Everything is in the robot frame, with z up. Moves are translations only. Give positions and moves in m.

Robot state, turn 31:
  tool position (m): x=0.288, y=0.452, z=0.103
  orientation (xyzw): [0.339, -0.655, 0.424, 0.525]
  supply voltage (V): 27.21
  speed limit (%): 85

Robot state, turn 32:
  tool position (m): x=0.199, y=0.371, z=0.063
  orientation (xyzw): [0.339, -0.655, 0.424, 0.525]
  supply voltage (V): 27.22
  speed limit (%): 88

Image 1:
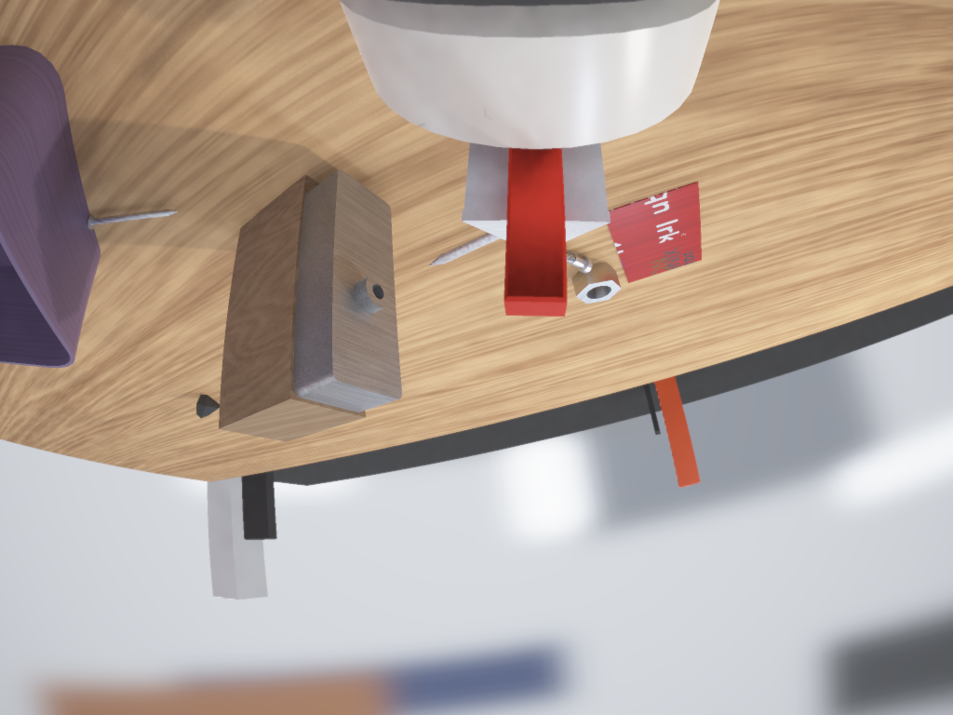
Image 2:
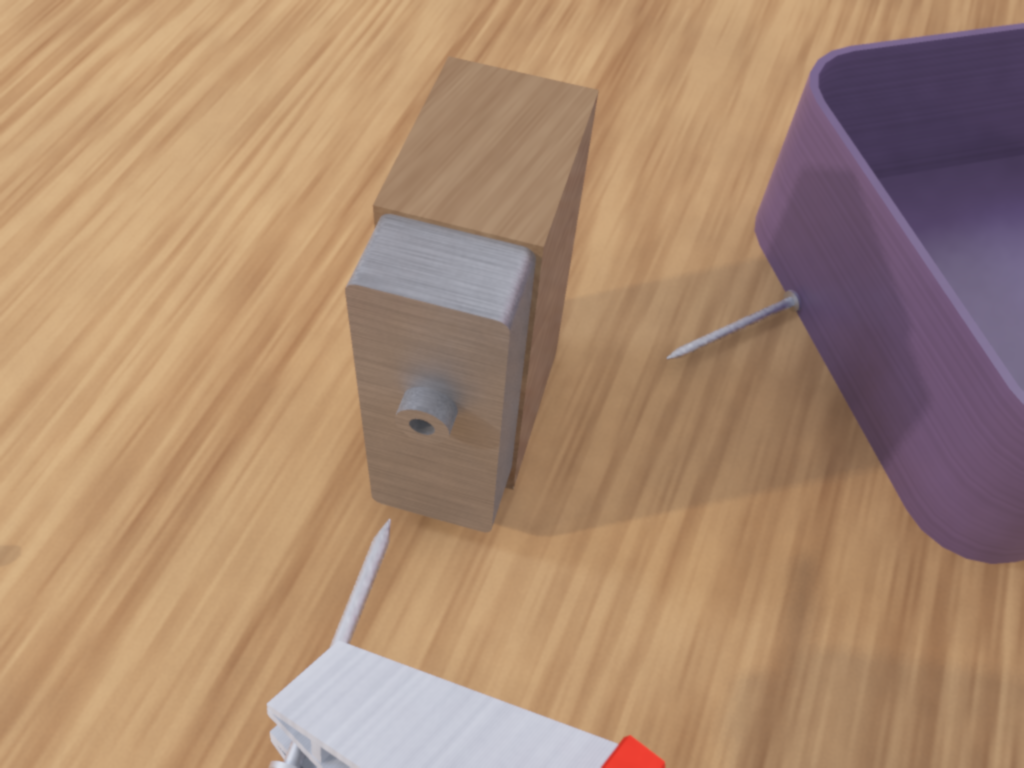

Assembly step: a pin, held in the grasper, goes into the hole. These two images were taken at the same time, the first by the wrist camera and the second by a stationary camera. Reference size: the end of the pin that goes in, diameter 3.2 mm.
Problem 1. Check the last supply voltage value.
27.22 V

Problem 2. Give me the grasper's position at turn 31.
x=0.288, y=0.452, z=0.103

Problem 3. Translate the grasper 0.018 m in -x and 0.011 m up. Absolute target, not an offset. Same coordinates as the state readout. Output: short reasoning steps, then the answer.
Now at x=0.199, y=0.371, z=0.063
Move by x=-0.018, y=0.000, z=0.011
x: 0.199 - 0.018 = 0.181
y: 0.371 + 0.000 = 0.371
z: 0.063 + 0.011 = 0.074
Answer: x=0.181, y=0.371, z=0.074
